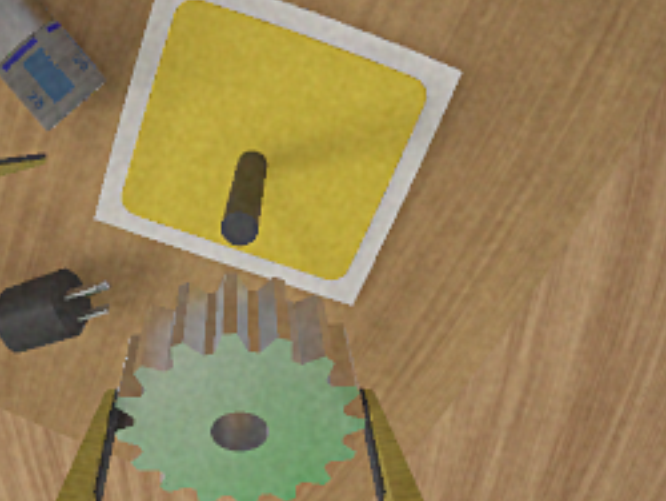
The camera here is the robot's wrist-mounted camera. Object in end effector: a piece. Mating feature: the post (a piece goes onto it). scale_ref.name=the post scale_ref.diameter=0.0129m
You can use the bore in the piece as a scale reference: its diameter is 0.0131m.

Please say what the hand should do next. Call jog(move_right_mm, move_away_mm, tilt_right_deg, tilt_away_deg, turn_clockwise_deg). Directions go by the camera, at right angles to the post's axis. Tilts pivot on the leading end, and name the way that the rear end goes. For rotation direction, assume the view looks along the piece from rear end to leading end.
jog(-6.8, -4.4, -5, -2, 0)
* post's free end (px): (239, 229)
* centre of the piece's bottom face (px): (239, 367)
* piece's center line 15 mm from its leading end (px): (239, 409)
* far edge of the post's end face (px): (236, 245)
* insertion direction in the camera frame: [0.09, -0.44, 0.89]
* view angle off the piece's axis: 40.8°
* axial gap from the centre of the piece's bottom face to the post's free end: 67.7 mm
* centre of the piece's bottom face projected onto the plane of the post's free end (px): (257, 244)
